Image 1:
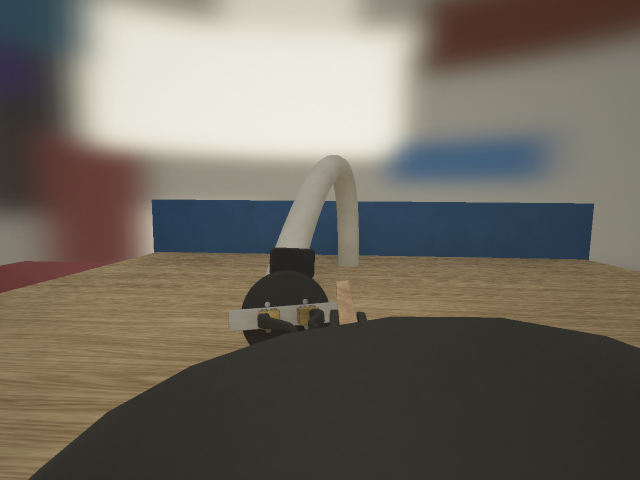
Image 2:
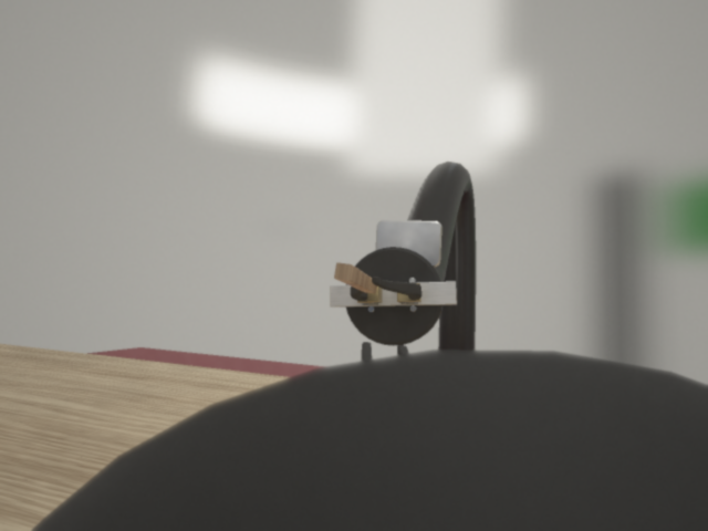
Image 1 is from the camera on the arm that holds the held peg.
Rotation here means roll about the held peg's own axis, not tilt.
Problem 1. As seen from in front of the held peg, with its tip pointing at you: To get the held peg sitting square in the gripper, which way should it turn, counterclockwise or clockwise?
Counterclockwise
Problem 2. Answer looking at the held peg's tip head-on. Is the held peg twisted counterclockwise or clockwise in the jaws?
Clockwise
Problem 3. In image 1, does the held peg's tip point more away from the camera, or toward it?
Away
